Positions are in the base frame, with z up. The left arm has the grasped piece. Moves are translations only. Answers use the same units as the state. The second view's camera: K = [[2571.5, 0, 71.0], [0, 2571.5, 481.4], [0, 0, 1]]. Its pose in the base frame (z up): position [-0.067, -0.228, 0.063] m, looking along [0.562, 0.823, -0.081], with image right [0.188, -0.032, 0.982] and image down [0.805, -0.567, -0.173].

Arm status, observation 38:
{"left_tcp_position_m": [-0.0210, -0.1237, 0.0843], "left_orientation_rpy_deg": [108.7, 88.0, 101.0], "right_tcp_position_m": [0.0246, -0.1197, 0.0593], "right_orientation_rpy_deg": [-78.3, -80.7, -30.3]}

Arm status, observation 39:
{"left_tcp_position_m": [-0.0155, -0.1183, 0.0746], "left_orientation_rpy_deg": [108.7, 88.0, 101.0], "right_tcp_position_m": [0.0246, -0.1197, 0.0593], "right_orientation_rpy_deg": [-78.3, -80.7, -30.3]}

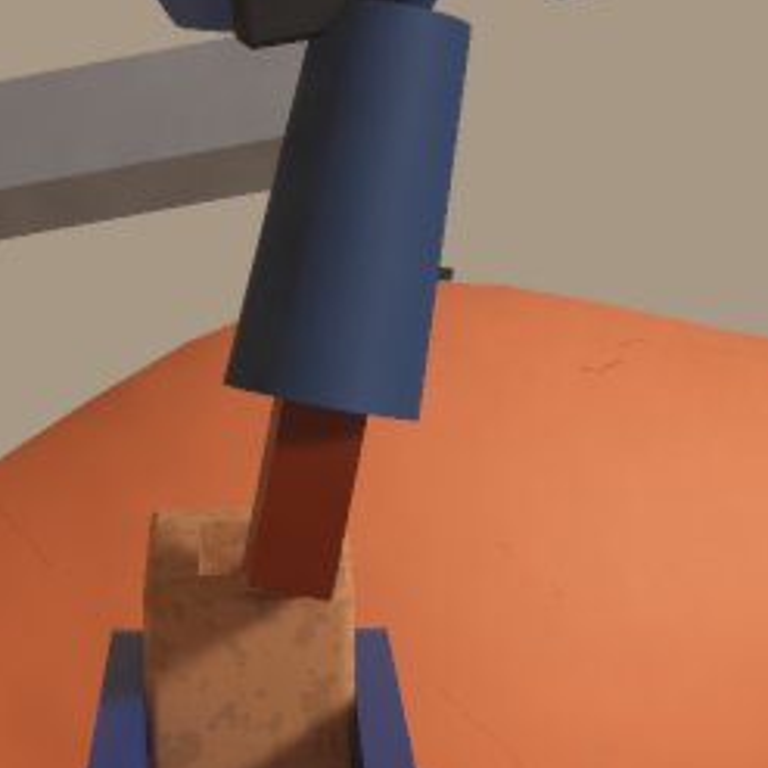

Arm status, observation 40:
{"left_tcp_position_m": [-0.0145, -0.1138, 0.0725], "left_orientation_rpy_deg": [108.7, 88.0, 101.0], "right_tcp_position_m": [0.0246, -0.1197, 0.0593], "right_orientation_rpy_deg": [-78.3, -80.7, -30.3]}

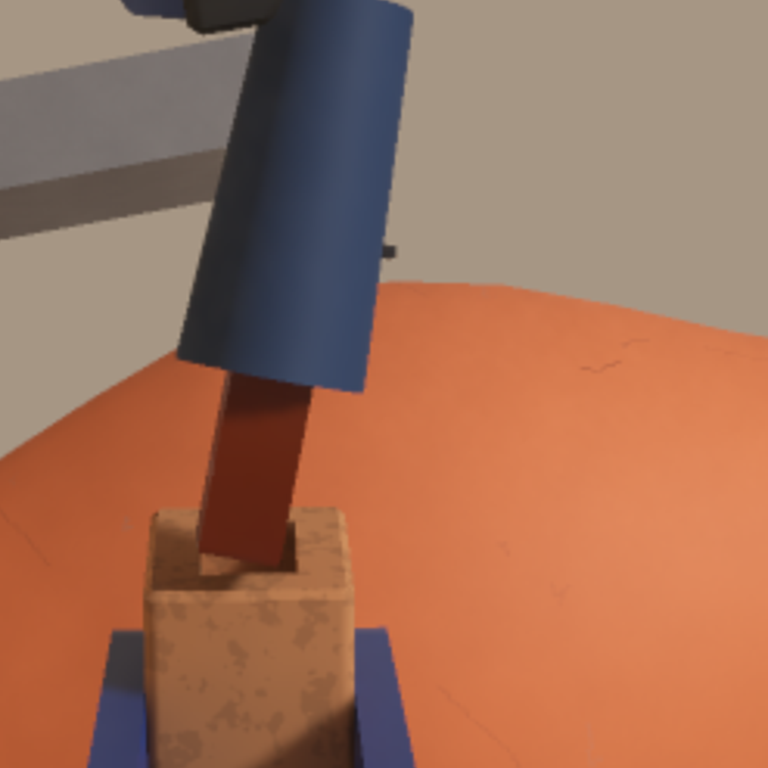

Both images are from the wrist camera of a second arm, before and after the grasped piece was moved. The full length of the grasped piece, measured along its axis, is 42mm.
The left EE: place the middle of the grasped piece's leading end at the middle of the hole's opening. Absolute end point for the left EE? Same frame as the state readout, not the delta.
[-0.0118, -0.1099, 0.0731]
